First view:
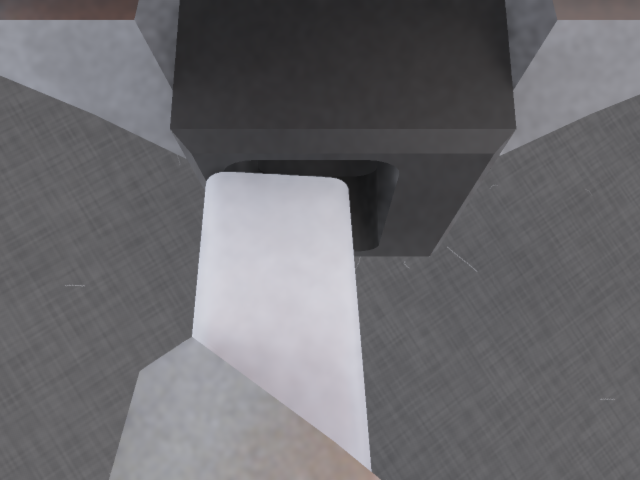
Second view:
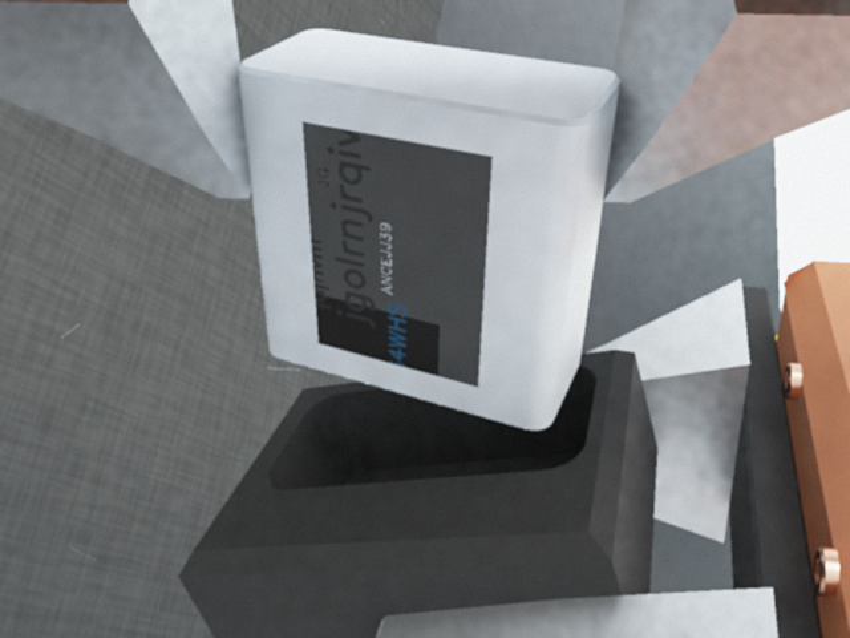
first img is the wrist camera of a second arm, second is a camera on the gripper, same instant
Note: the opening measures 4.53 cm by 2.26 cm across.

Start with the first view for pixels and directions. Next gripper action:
Swing the held cartridge's back end 20° away from the camera, pivoting on its leading end. Roll it 8° counterclockwise, as seen from its back end. Shift the held cartridge 6.9 mm right. Then push it straight in.
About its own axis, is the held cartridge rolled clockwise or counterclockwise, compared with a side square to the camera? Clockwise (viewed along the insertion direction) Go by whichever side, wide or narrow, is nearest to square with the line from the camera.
Clockwise
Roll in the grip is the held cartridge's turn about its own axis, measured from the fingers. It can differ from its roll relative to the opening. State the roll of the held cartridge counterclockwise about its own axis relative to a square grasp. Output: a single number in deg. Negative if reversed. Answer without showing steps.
-24
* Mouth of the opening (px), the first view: (315, 216)
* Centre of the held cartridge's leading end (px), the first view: (270, 260)
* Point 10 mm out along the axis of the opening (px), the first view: (314, 278)
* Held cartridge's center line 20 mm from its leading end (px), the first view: (268, 384)
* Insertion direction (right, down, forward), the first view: [0.00, -0.96, 0.27]
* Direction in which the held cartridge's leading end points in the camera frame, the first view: [-0.05, -0.81, 0.59]
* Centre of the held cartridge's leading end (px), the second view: (424, 356)
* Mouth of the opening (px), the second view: (429, 426)
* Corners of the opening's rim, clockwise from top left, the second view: (317, 396), (600, 361), (581, 467), (254, 492)
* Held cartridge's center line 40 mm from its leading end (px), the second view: (428, 76)
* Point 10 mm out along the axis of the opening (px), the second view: (406, 365)
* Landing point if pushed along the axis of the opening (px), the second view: (439, 397)
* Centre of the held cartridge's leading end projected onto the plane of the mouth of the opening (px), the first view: (271, 216)
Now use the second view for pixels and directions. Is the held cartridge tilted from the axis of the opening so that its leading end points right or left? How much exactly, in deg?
Left, 17°
